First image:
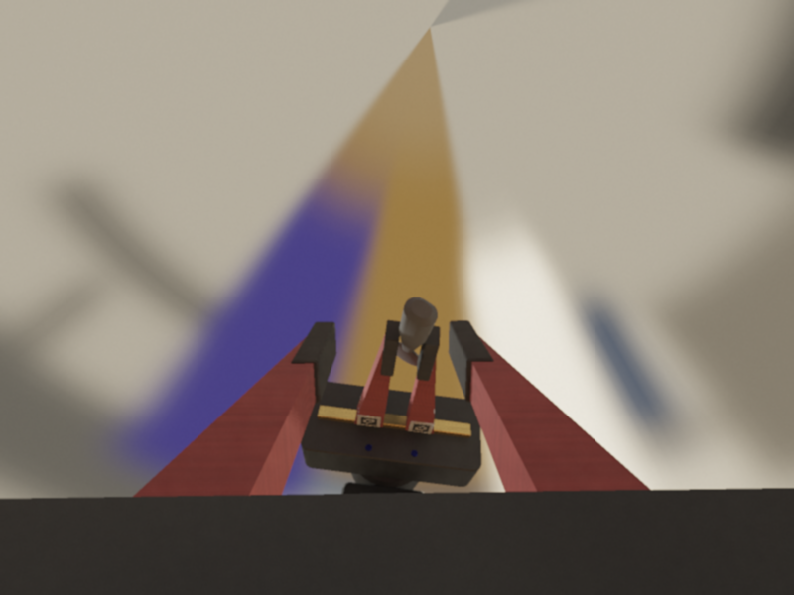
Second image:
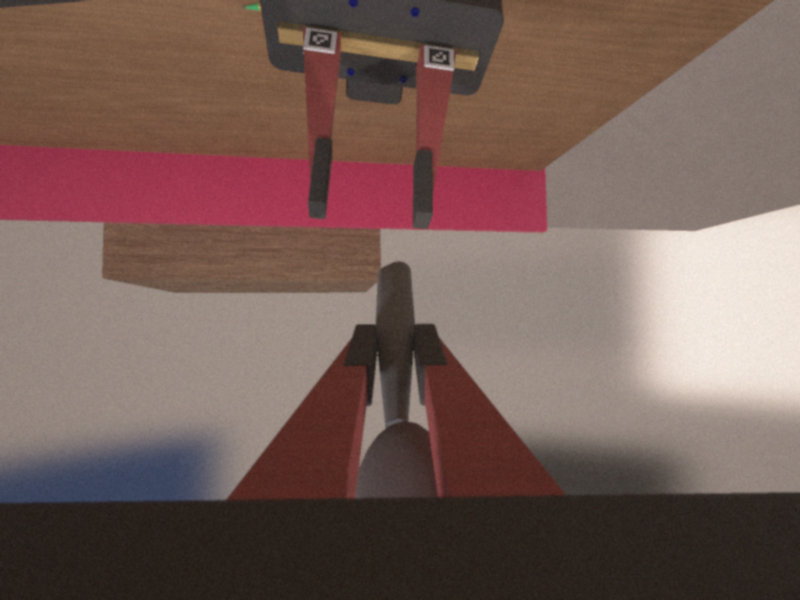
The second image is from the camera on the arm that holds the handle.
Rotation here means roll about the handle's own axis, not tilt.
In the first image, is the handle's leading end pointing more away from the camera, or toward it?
Toward
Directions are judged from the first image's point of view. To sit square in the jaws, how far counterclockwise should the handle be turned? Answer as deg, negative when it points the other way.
27
